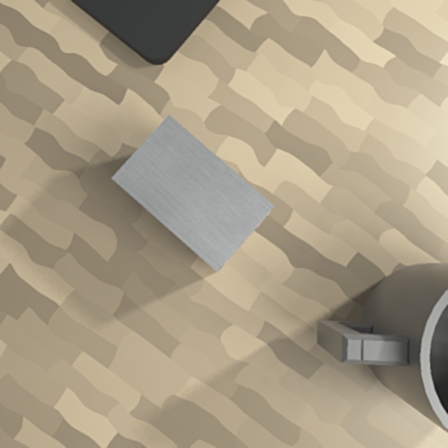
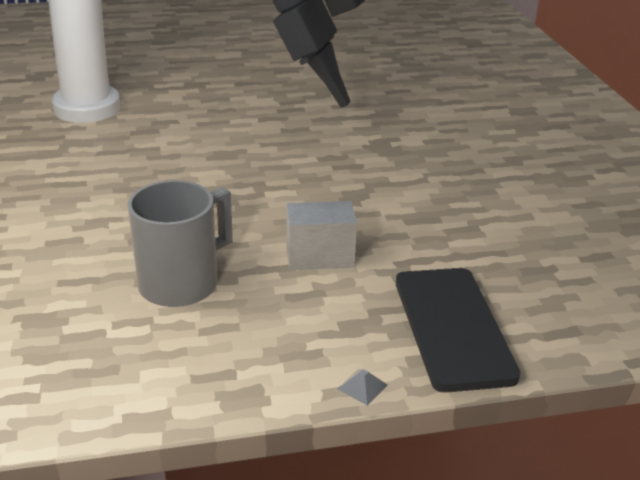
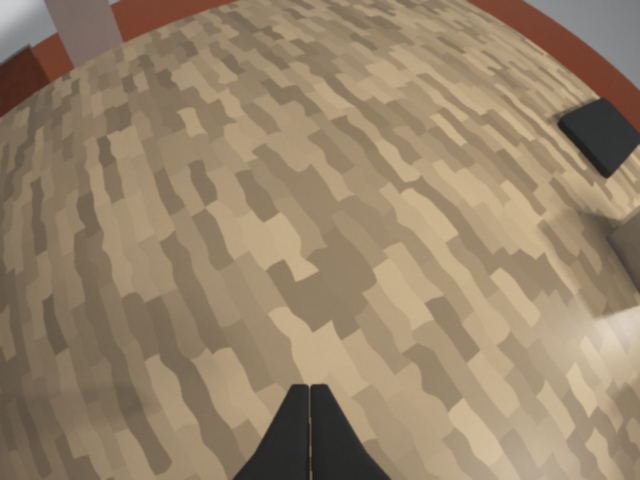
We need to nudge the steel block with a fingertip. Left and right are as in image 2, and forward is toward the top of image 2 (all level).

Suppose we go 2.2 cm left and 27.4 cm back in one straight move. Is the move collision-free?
No
